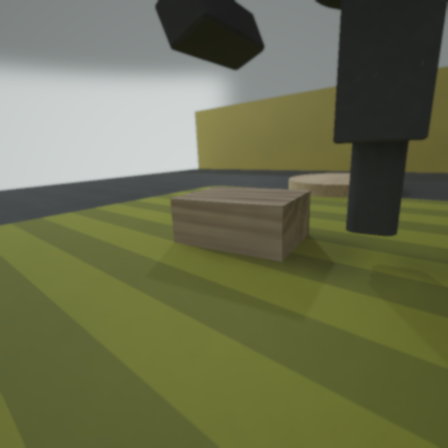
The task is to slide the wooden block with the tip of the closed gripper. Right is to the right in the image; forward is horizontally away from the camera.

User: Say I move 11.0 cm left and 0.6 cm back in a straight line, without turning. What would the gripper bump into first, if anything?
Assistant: The wooden block
